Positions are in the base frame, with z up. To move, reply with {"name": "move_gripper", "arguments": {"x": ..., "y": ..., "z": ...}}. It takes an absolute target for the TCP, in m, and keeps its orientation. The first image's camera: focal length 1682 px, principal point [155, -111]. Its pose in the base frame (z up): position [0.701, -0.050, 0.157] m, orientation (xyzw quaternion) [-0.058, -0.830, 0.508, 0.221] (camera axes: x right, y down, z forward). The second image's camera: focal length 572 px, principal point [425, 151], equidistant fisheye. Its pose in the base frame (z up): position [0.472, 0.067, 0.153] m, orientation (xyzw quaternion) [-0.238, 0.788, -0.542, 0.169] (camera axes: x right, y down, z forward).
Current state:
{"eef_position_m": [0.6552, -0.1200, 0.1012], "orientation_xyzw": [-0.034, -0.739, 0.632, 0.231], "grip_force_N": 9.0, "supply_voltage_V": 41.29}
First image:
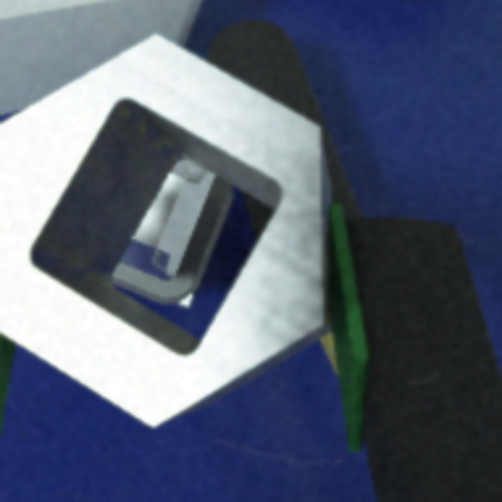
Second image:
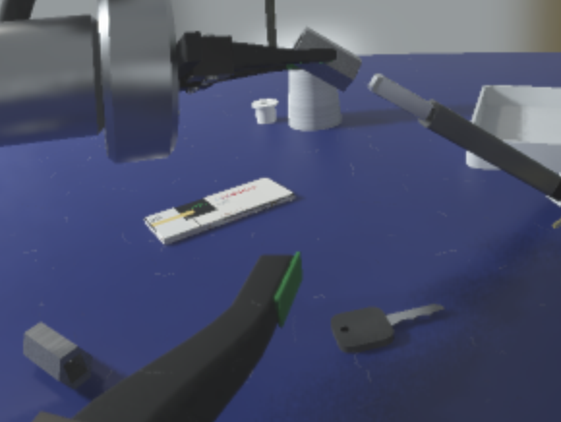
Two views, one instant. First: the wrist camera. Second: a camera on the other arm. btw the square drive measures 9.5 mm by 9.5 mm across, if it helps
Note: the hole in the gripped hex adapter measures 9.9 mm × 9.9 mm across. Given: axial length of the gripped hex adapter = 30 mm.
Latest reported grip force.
9.0 N

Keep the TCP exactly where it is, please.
{"name": "move_gripper", "arguments": {"x": 0.6552, "y": -0.1200, "z": 0.1012}}
